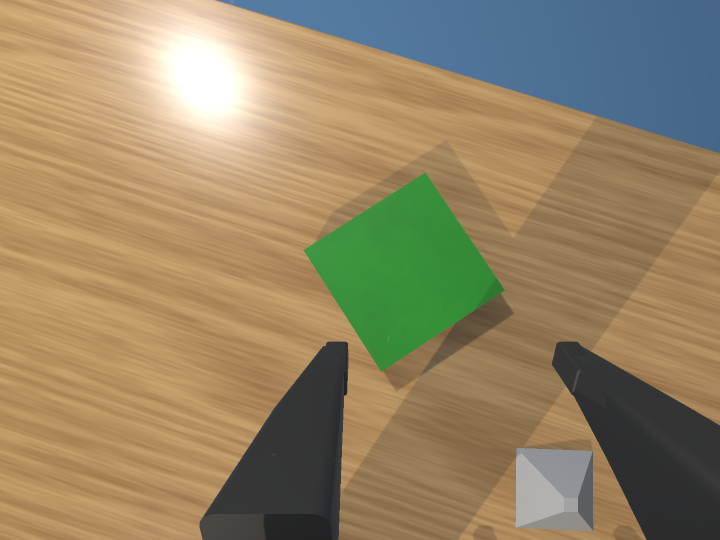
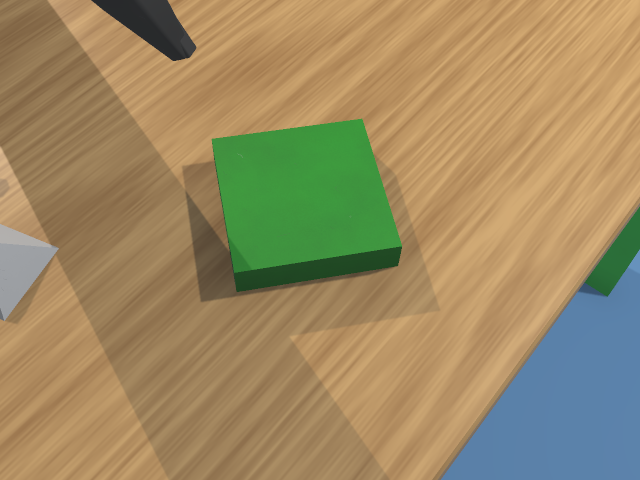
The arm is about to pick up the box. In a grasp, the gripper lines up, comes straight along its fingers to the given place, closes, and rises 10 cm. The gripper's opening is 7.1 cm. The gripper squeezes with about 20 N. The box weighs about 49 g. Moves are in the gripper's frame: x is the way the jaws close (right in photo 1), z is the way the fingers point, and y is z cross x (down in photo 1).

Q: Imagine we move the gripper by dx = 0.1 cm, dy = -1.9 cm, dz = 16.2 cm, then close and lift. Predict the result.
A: It slips out as the fingers close.

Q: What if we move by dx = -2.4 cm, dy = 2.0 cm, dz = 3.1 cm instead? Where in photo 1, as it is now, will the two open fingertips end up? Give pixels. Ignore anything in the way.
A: [295, 346] and [458, 346]

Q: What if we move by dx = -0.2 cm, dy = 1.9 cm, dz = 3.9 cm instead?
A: [346, 335] and [503, 335]
